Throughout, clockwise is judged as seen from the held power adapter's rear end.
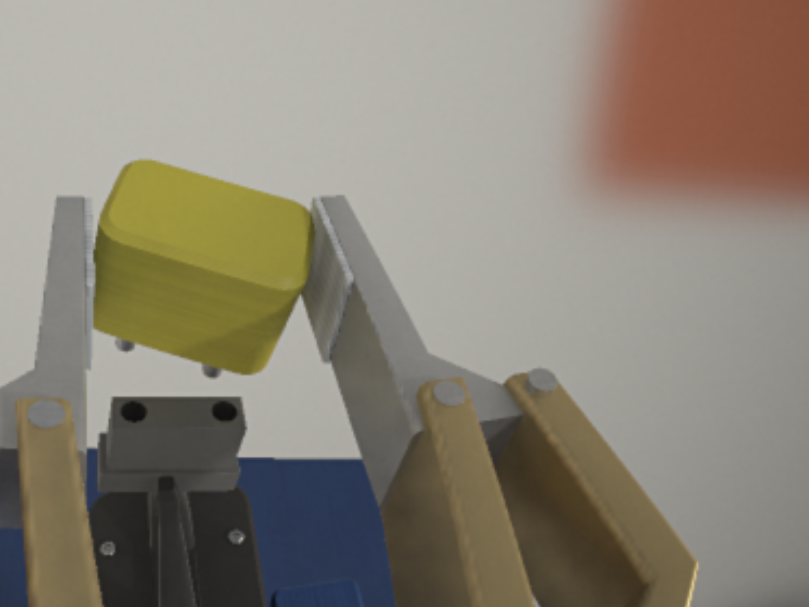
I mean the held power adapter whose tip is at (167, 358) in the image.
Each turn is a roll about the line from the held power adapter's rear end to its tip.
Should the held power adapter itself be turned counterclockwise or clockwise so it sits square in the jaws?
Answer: Counterclockwise
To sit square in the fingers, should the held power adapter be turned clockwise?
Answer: No
